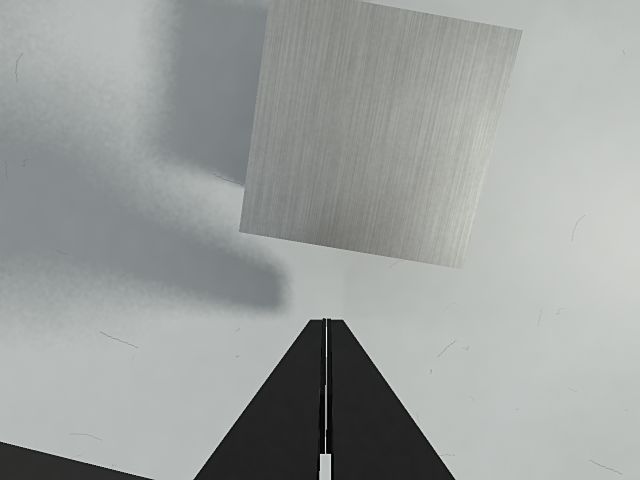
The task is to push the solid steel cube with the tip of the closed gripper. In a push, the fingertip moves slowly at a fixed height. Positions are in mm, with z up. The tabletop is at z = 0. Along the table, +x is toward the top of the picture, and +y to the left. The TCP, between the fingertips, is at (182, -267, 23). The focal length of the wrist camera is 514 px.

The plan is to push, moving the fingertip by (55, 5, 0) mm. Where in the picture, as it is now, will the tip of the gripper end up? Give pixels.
(305, 133)

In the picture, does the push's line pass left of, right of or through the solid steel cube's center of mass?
Left of it

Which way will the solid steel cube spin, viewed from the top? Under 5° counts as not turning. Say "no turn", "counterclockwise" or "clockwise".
clockwise
